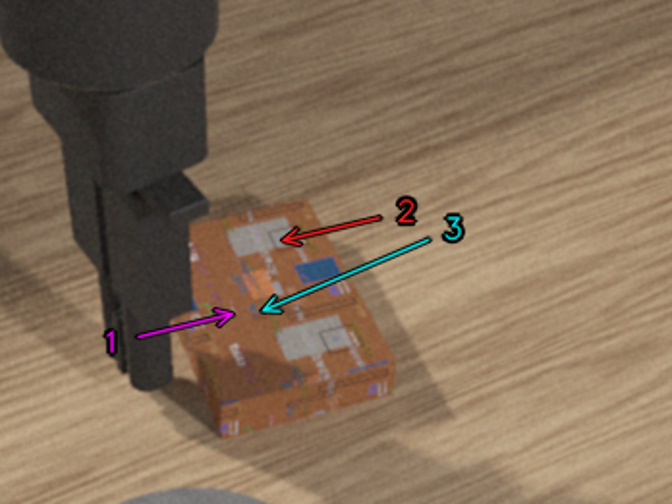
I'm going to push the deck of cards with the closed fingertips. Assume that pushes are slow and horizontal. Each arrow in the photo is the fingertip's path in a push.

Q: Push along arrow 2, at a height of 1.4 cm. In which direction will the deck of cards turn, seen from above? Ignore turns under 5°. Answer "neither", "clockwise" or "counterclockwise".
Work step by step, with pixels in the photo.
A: The push goes from [379, 217] to [283, 240].
In the photo, it goes mostly left.
The center of mass is at [266, 312]. Projected to the push's height, it's at [266, 304].
The push's line passes above the center of mass.
Pushing left, above the center of mass, turns it counterclockwise.
Answer: counterclockwise
